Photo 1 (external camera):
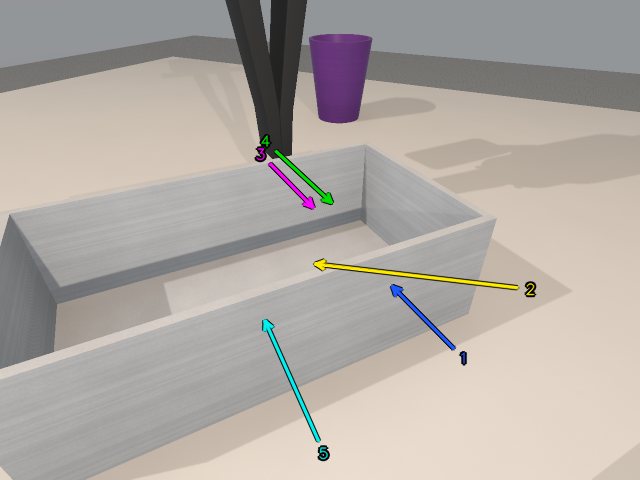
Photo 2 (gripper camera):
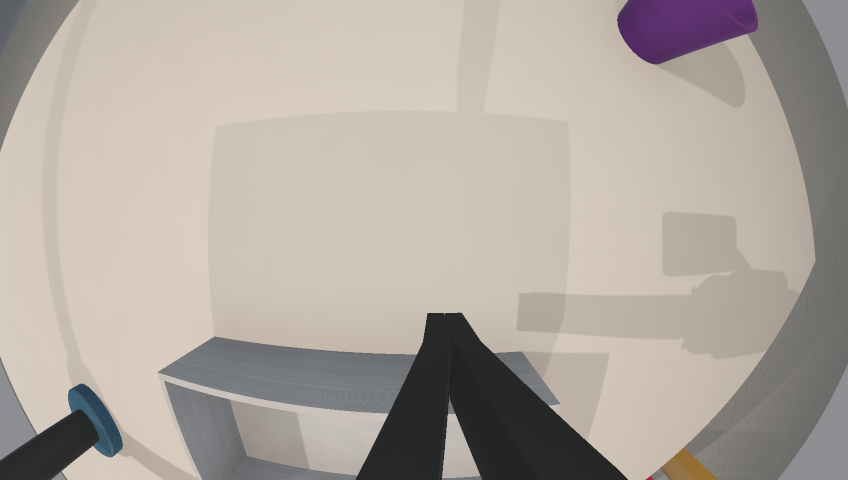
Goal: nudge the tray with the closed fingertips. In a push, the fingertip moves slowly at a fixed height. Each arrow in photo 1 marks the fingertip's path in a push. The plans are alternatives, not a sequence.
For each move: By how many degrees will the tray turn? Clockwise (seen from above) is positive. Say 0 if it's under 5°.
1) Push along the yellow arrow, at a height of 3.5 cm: -15
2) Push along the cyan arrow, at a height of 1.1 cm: 0
